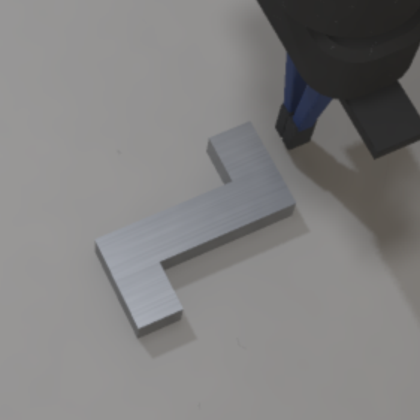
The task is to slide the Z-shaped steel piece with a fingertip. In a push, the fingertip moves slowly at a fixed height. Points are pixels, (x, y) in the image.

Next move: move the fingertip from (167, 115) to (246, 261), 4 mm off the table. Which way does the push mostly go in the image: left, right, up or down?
down

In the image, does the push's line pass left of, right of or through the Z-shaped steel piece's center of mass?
Right of it

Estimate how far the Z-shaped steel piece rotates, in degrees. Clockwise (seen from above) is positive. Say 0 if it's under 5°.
38
